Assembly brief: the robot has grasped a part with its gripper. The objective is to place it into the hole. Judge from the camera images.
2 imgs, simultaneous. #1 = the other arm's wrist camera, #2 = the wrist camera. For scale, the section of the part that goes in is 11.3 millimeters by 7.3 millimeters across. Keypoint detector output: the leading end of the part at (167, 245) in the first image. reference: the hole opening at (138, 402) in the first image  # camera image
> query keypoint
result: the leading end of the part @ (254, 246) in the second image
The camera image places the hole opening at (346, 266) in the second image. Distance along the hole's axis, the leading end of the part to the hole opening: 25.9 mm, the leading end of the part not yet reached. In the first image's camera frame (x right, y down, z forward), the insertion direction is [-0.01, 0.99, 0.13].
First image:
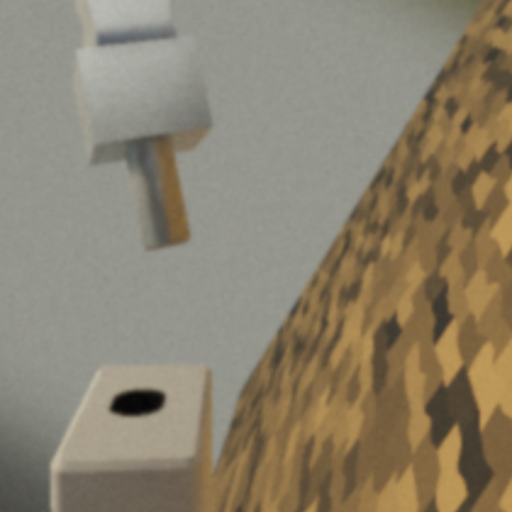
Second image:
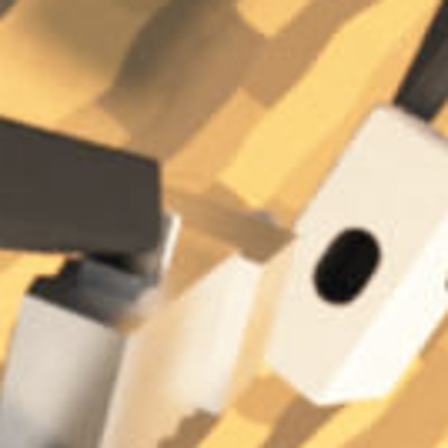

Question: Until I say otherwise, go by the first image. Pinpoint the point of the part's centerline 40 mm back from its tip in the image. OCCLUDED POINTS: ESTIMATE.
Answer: (121, 10)
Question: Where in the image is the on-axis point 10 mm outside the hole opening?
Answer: (137, 343)
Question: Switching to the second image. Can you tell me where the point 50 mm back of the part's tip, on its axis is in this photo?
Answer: (103, 366)
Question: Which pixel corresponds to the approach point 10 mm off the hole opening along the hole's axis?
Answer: (325, 263)
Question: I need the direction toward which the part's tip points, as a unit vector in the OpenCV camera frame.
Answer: [0.32, -0.32, 0.89]
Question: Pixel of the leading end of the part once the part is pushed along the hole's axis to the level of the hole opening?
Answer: (316, 256)
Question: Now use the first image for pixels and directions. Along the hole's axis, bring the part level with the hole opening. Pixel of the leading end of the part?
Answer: (169, 398)
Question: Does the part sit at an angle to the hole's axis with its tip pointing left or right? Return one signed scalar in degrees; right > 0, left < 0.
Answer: 10
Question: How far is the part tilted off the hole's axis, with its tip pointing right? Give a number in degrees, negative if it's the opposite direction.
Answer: 10
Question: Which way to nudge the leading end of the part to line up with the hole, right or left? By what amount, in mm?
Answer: left, 5.1 mm
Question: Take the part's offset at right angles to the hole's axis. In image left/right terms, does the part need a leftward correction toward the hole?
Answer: Yes
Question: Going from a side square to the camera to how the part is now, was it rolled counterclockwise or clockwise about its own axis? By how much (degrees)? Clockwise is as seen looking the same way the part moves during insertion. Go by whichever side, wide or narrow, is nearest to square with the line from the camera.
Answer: counterclockwise, 8 degrees
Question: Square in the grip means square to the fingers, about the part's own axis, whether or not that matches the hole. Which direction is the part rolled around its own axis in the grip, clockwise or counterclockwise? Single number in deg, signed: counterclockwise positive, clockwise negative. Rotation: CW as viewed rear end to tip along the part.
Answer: -22
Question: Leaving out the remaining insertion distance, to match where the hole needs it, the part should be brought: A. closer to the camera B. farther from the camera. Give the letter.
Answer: A
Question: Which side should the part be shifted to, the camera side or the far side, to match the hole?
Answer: The camera side, 1.0 mm.
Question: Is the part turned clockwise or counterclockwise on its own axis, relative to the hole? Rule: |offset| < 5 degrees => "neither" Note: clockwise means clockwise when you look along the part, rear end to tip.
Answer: counterclockwise
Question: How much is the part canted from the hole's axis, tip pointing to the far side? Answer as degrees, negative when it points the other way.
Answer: -15
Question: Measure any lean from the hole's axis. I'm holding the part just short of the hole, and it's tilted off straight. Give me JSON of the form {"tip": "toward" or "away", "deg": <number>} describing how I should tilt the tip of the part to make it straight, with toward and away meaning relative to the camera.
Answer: {"tip": "away", "deg": 15}
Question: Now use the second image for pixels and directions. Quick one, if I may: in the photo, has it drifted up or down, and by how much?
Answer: Up, 0.9 mm
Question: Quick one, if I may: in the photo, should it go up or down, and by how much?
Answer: Down, 0.9 mm
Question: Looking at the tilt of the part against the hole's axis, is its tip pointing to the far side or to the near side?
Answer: far side
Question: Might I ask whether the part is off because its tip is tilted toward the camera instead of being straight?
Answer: No
